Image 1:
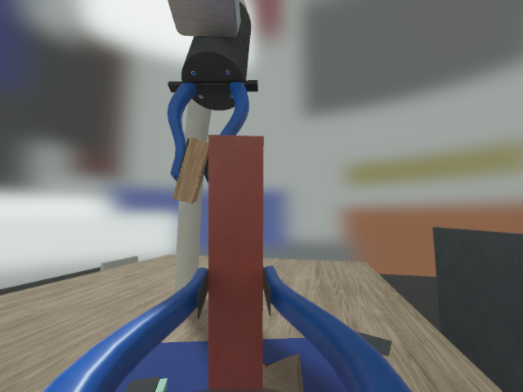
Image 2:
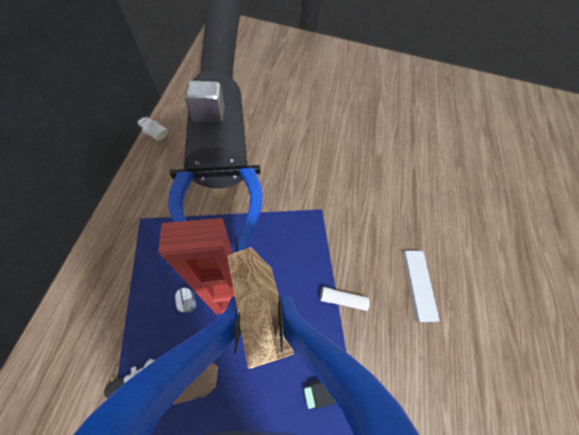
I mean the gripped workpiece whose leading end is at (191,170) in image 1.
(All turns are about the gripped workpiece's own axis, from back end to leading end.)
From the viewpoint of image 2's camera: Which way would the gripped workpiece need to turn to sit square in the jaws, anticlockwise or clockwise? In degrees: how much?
Clockwise, 15.8 degrees
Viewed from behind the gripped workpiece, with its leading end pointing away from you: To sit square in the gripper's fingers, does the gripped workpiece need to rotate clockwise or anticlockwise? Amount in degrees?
Clockwise, 15.8 degrees
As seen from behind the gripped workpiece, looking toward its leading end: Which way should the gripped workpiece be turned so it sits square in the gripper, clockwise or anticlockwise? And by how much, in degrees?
Clockwise, 15.8 degrees
